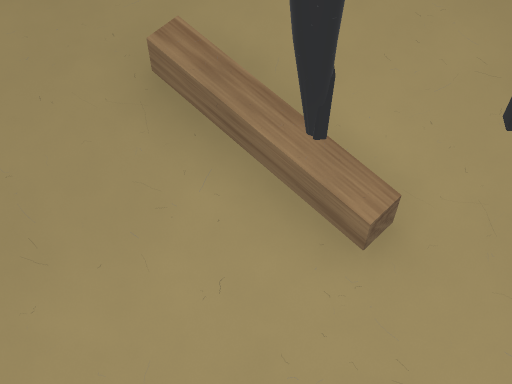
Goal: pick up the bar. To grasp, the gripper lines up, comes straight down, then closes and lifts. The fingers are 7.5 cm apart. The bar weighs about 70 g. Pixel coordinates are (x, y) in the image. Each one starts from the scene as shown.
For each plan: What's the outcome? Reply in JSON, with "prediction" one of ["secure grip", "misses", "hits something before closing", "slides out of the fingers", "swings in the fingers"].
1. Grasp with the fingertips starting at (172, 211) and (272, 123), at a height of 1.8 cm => {"prediction": "hits something before closing"}
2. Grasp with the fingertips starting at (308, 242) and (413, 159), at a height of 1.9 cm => {"prediction": "secure grip"}
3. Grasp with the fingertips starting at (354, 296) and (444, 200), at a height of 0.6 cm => {"prediction": "misses"}
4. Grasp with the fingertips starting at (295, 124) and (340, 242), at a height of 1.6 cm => {"prediction": "hits something before closing"}
